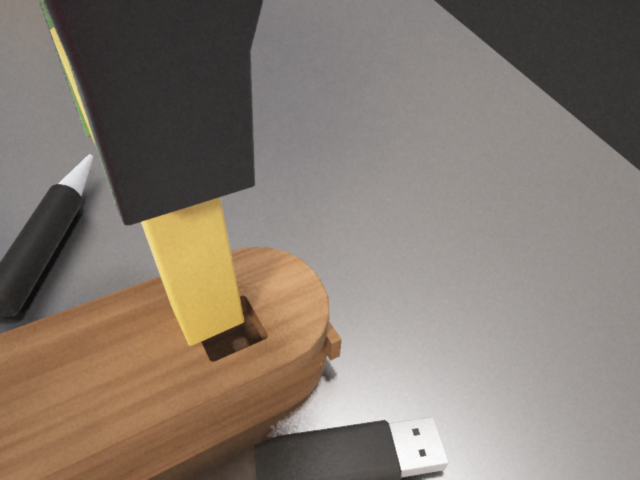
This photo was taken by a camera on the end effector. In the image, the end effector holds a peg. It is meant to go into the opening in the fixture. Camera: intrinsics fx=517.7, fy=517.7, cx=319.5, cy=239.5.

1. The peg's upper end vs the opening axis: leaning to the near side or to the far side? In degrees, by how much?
1° to the near side

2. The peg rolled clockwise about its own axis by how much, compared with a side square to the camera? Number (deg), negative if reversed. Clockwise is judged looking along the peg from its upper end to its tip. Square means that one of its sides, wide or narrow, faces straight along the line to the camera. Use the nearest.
-8

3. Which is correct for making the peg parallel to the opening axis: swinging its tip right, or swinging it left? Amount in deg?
2° left

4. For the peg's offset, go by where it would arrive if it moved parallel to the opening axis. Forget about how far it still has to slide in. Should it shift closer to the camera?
Yes

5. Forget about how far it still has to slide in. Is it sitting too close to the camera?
No

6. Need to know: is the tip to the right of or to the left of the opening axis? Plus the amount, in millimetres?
4.6 mm left

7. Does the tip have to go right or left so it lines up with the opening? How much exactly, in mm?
4.6 mm right
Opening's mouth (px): [228, 326]
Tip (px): [207, 312]
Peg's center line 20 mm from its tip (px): [192, 260]
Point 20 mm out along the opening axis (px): [220, 274]
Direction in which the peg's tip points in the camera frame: [0.00, 0.69, 0.73]

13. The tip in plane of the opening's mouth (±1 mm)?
Yes
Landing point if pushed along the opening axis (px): [207, 313]
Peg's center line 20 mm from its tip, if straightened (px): [195, 259]
